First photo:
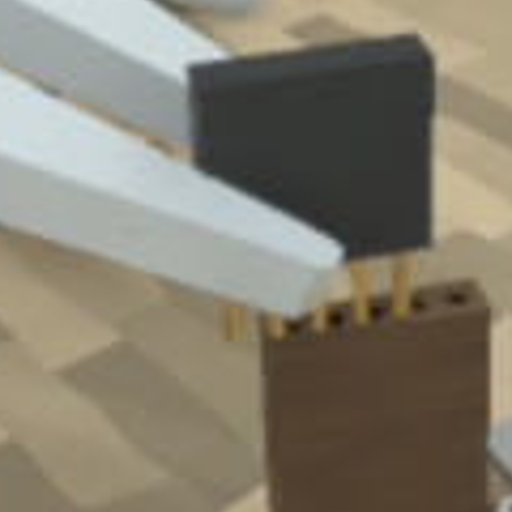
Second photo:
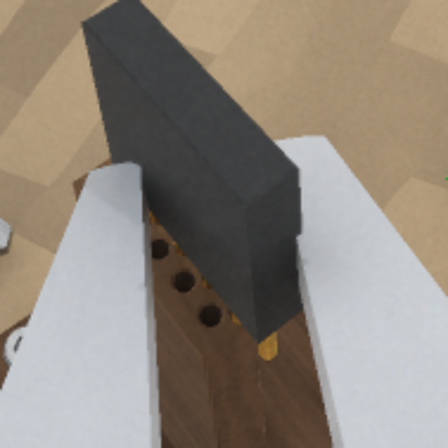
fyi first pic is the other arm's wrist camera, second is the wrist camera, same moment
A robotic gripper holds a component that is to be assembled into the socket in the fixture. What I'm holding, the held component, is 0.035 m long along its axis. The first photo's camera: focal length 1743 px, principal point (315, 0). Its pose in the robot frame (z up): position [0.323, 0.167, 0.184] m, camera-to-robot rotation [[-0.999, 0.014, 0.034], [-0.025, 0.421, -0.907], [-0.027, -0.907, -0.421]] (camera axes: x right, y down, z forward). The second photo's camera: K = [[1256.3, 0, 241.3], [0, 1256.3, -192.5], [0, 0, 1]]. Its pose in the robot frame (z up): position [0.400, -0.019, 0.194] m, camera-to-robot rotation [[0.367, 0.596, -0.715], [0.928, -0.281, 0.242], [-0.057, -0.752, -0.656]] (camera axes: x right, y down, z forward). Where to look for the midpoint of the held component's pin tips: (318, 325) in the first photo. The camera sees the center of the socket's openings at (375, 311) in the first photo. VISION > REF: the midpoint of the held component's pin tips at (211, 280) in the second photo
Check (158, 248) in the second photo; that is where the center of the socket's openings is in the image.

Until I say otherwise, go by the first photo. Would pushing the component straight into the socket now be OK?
No. Shift the component 6.8 mm to the right and 3.9 mm further from the camera. Then push it straight in.

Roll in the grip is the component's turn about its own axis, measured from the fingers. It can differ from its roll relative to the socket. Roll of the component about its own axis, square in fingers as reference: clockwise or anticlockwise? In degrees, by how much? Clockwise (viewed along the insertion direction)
anticlockwise, 30°
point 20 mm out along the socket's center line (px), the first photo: (373, 166)
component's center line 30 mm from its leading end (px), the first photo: (311, 99)
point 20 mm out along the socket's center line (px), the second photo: (139, 147)
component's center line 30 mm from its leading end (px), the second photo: (188, 121)
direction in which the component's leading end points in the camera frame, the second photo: [0.06, 0.75, 0.66]
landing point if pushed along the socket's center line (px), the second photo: (211, 285)
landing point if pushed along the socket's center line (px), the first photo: (318, 332)

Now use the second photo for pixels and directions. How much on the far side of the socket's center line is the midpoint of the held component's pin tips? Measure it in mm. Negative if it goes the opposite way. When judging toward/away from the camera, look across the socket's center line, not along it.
-5.8
